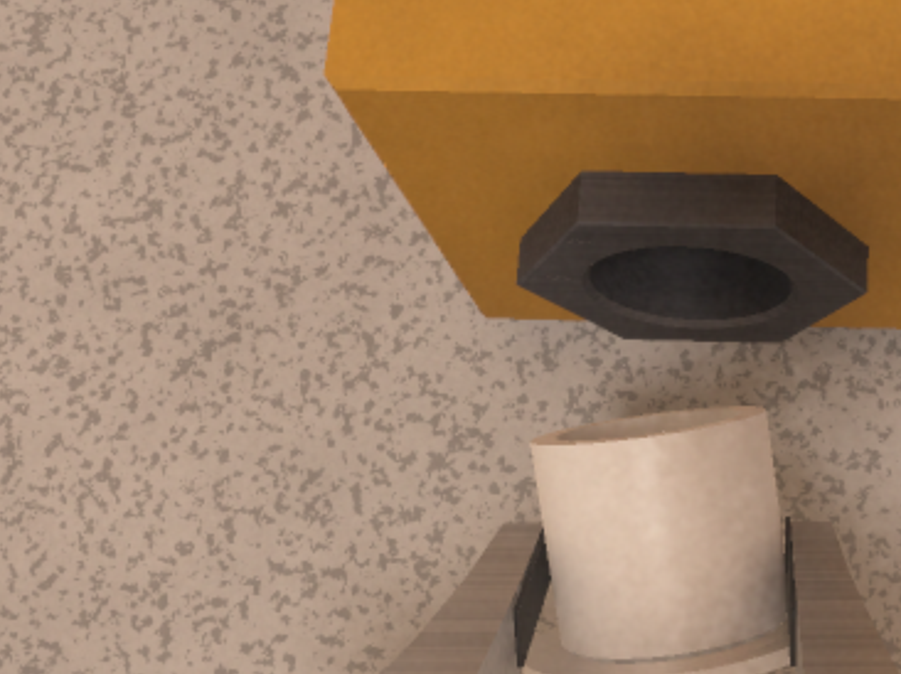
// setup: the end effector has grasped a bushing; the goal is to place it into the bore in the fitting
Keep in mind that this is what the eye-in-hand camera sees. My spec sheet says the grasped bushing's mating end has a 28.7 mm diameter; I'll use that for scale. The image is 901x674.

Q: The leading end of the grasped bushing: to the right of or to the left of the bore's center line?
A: left

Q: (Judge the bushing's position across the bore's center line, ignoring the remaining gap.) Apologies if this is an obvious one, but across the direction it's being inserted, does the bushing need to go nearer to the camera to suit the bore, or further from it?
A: further

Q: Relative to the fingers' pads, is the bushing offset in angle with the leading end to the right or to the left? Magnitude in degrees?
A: 7 degrees left

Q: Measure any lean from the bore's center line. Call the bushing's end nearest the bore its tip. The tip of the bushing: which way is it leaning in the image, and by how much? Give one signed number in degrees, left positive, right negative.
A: 11°

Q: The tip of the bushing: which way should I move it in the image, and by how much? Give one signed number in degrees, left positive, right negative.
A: -11°

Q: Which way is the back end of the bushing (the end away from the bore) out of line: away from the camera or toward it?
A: Away from the camera
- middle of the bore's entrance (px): [690, 290]
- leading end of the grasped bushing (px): [648, 424]
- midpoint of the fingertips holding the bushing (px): [669, 542]
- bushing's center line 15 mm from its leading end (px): [665, 545]
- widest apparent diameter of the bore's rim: 203 px
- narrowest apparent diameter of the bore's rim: 76 px
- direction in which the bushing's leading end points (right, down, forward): [-0.13, -0.98, -0.14]
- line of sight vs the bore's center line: 68 degrees
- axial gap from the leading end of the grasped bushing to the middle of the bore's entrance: 27.2 mm
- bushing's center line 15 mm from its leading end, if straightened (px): [640, 546]
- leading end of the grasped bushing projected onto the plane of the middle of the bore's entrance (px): [662, 217]
